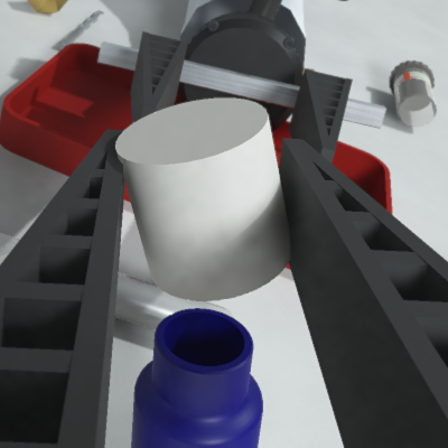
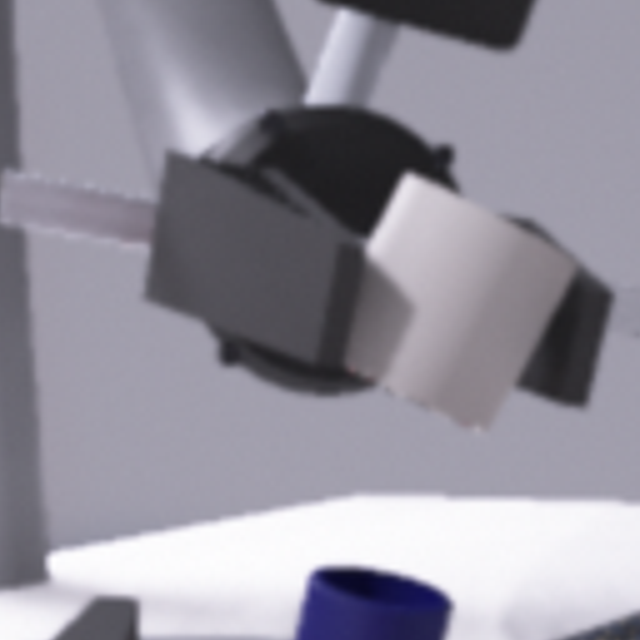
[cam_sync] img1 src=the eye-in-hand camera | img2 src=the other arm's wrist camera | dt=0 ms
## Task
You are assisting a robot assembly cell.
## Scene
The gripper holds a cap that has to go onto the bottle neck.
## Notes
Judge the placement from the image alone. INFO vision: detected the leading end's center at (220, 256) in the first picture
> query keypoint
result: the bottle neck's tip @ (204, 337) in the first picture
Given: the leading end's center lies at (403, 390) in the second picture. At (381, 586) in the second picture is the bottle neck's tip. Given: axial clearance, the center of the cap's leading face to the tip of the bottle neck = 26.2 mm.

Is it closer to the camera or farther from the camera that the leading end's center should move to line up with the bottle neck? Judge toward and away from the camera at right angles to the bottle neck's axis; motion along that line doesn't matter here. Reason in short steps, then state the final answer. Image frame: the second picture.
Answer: The second picture: leading end at (403, 390), bottle neck at (381, 586)
The first picture: leading end at (220, 256), bottle neck at (204, 337)
Let g be the gap along the axis, d the offset away from the second picture's camera, and s the offset to the right in the second picture
s ≈ -2.6 mm
In the second picture it looks 27.7 mm out along the axis: 0.96 g + 0.27 d = 27.7
In the first picture it looks 14.6 mm out along the axis: 0.78 g - 0.62 d + 0.07 s = 14.6
Solving: g = 26.3 mm, d = 9.2 mm
Answer: closer

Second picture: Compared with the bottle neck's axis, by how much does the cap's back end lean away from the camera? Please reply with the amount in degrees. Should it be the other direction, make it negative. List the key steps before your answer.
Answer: If it were straight, the cap would be seen about 82° from end-on
It's seen about 86° from end-on
Its back end leans 86 - 82 = 4° farther from the camera, so its leading end points closer to the camera
Answer: 4

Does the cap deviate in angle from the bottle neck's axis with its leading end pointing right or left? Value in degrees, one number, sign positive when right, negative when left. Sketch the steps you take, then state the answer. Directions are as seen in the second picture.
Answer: Leading end at (403, 390)
20 mm back along its center line: (470, 261)
If it were straight, that would be at (433, 248)
The difference has a component of 39.6 px right
At about 7.29 px/mm, that's 39.6 / 7.29 = 5.4 mm
Its back end leans asin(5.4 / 20) = 16° that way, so its leading end points left
Answer: -16
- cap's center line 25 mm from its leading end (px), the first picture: (191, 134)
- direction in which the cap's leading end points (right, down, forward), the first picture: [0.23, 0.91, 0.34]
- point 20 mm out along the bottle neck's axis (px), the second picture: (410, 447)
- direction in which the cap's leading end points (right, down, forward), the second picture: [-0.45, 0.87, 0.19]
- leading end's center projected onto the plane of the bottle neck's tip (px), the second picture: (366, 565)
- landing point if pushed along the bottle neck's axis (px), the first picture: (208, 369)
